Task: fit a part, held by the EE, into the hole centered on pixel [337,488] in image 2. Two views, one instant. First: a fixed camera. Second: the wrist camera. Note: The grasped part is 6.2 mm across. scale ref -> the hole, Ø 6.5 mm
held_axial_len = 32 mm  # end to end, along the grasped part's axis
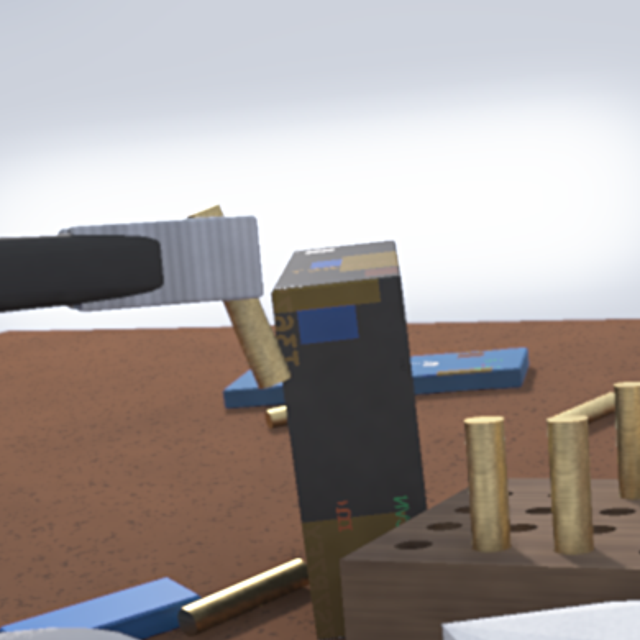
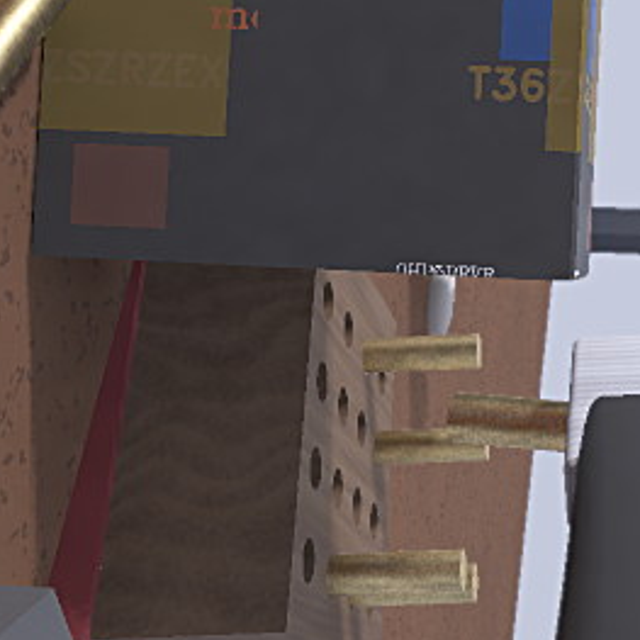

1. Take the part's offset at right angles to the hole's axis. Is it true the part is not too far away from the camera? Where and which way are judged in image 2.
Yes
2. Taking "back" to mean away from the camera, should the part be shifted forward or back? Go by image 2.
back
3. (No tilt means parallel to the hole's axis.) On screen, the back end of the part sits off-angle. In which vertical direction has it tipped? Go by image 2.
Down
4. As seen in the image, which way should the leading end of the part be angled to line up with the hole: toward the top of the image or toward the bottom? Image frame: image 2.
bottom
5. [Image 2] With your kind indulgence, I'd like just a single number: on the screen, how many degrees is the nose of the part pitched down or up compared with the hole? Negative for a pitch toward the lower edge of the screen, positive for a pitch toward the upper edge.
+7°
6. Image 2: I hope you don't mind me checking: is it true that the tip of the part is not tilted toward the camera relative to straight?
Yes
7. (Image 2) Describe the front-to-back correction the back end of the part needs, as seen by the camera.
Leaning away from the camera
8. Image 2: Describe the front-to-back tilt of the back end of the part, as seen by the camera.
Leaning toward the camera
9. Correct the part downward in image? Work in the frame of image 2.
Yes
